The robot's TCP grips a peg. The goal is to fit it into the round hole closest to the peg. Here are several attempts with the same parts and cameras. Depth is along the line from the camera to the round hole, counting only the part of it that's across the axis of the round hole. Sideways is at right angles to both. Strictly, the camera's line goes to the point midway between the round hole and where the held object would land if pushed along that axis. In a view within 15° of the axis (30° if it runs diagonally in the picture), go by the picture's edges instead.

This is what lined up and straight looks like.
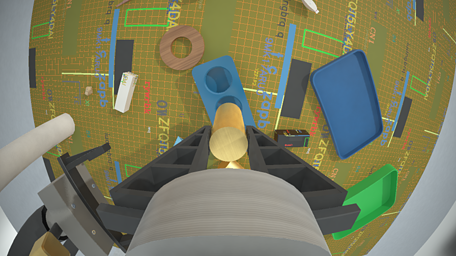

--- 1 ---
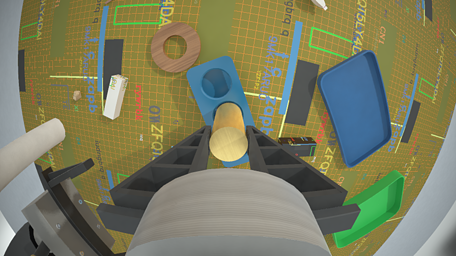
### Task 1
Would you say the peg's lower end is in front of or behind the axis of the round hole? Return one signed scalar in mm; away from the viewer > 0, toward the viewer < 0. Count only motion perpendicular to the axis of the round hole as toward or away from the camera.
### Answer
-1
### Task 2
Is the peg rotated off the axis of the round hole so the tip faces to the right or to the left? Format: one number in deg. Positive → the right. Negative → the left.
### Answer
0
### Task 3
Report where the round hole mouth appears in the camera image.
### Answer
(228, 115)
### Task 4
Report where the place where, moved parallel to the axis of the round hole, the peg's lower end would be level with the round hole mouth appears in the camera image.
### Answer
(228, 115)

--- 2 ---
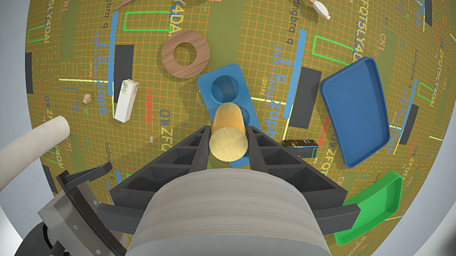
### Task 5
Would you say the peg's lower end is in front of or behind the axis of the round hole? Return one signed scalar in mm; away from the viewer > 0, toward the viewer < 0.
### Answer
-11
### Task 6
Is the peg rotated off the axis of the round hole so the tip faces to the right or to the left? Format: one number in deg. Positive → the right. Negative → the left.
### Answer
0
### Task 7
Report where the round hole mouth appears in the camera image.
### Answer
(235, 120)
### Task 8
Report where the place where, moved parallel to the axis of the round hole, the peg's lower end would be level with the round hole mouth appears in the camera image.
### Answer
(228, 112)

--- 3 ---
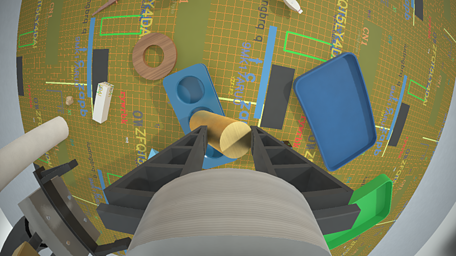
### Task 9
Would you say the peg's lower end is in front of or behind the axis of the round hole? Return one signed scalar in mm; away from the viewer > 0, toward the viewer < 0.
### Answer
-3
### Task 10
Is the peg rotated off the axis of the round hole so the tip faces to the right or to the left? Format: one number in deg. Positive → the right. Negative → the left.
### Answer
-23
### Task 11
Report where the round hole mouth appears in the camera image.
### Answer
(202, 120)
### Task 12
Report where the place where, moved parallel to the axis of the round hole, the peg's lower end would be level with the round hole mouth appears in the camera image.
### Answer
(203, 119)

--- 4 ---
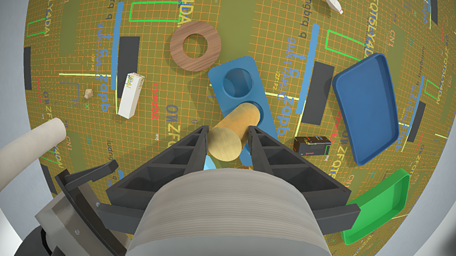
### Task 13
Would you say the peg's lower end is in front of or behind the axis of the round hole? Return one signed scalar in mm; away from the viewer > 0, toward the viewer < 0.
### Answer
-2
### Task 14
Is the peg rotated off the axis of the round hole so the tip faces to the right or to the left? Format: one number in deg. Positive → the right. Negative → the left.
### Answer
18
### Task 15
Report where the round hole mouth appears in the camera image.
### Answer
(248, 115)
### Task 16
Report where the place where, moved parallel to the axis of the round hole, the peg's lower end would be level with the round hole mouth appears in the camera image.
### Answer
(246, 114)

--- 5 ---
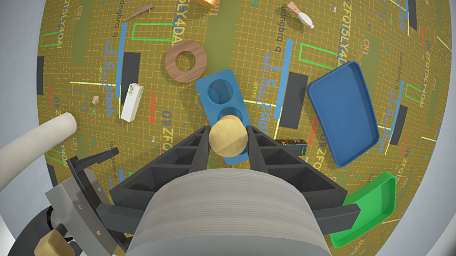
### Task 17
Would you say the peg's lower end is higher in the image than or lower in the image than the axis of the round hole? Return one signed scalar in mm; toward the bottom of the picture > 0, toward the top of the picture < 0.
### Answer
0
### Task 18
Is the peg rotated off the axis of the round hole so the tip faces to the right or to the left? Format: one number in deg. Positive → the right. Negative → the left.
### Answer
1
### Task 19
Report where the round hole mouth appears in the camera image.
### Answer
(229, 119)
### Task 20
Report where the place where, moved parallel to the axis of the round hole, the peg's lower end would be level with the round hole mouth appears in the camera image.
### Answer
(229, 119)

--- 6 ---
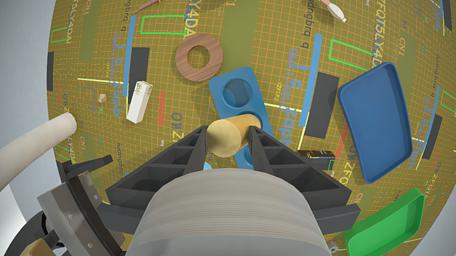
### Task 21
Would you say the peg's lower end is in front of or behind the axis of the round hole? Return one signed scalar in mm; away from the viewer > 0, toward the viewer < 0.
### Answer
0
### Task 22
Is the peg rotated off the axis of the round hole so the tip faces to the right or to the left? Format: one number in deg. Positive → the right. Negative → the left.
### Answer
13
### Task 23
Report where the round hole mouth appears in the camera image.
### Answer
(247, 125)
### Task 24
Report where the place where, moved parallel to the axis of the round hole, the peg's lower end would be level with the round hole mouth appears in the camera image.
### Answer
(248, 125)

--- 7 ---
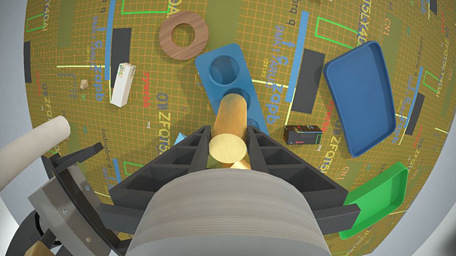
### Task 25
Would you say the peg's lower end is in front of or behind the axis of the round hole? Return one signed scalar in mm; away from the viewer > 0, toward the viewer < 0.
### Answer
1
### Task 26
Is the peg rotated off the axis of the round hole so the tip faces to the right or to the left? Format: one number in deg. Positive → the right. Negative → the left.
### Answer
4
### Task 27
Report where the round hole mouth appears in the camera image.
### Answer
(235, 102)
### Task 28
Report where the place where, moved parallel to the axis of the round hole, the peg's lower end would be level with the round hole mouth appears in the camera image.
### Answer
(233, 103)
